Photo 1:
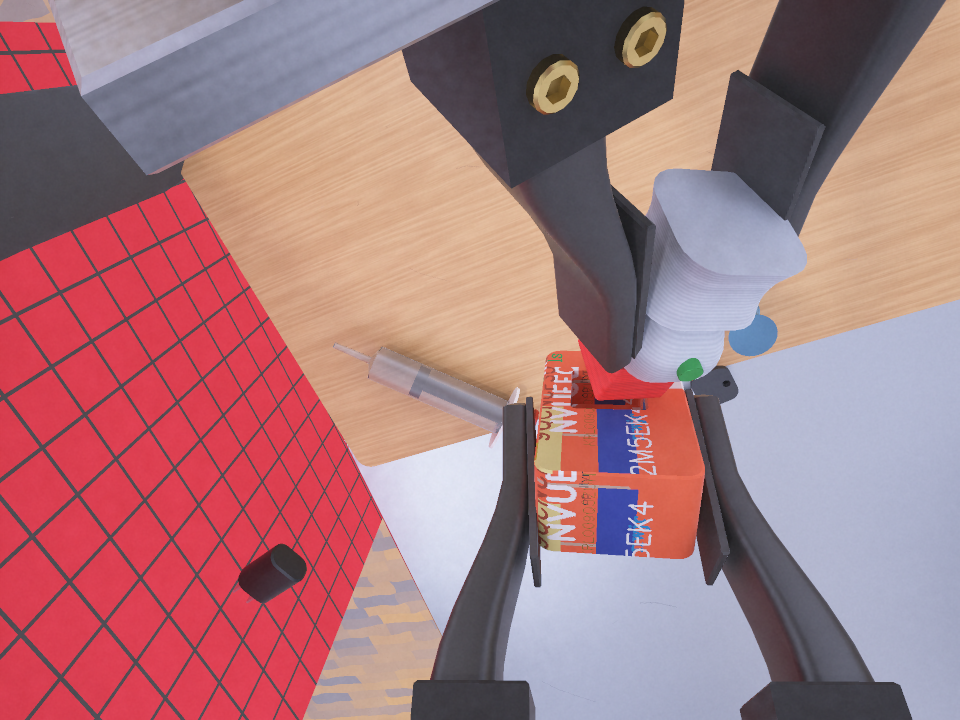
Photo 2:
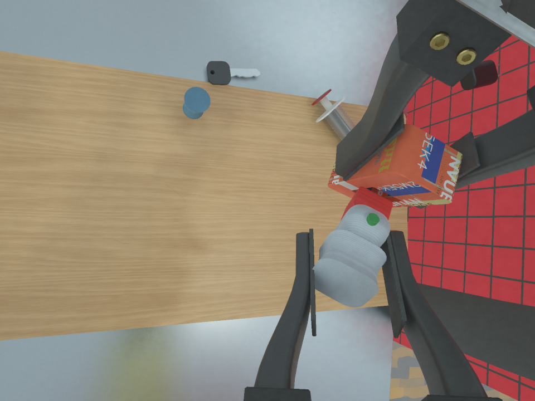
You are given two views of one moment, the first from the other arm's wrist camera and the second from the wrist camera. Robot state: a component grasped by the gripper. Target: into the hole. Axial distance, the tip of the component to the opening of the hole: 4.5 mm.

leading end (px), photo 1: [618, 369]
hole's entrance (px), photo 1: [608, 389]
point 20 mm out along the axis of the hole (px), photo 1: [611, 295]
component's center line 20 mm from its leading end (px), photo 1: [665, 305]
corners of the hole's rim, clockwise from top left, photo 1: [571, 370], [642, 371], [648, 410], [570, 408]
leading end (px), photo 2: [369, 204]
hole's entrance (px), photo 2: [375, 195]
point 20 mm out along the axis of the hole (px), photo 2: [362, 243]
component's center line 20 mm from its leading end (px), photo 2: [356, 240]
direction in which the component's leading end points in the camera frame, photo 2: [0.42, -0.64, 0.65]
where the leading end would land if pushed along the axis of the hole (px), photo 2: [372, 194]
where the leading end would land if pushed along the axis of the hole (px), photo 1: [617, 388]
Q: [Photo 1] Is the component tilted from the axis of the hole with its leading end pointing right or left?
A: left
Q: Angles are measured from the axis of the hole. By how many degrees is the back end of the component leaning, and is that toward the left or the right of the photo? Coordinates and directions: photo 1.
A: 21°, toward the right.
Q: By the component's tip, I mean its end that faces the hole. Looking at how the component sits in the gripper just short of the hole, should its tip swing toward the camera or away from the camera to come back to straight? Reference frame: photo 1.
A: Its tip should swing 24° toward the camera.
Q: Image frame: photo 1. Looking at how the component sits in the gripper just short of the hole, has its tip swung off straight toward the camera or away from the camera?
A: Its tip has swung 24° away from the camera.
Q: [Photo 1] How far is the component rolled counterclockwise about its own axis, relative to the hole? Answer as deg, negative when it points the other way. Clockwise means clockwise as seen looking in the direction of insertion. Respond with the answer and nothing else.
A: 21
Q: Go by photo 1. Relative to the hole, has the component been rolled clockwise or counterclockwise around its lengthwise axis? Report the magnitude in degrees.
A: counterclockwise, 21°
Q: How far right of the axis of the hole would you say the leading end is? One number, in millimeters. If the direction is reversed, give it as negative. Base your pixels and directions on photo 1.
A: 1.7
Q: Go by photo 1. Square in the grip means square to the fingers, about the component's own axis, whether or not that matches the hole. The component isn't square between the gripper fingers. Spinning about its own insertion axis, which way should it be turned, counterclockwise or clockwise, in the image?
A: counterclockwise
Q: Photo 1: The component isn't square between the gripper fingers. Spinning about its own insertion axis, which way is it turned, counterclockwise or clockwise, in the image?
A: clockwise
